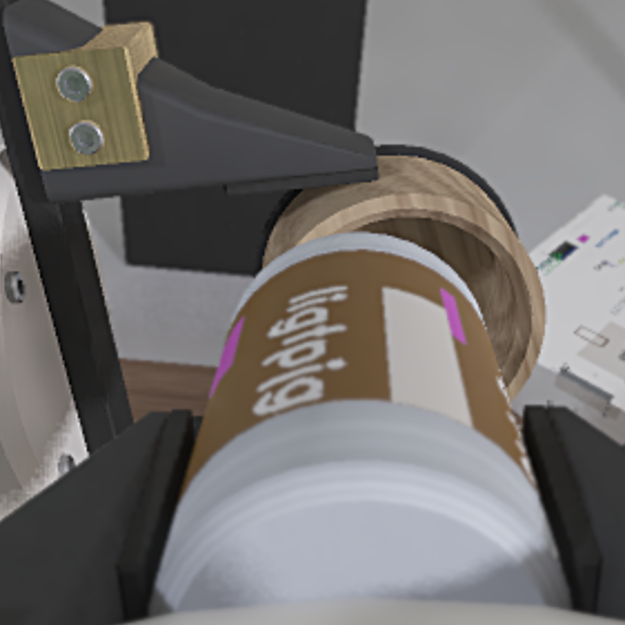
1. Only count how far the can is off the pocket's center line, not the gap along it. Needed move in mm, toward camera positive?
-15 mm

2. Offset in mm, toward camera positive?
15 mm

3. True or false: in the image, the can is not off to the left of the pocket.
False

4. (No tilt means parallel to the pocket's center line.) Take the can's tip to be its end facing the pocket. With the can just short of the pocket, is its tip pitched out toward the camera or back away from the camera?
Back away from the camera

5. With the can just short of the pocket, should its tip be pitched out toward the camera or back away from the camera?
Out toward the camera

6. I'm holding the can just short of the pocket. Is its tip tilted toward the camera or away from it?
Away from the camera.

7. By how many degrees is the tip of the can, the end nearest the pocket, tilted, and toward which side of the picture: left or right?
4° to the right

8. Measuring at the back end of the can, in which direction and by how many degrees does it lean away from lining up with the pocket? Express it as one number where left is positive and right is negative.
+4°

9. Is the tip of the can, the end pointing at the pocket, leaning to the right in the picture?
Yes
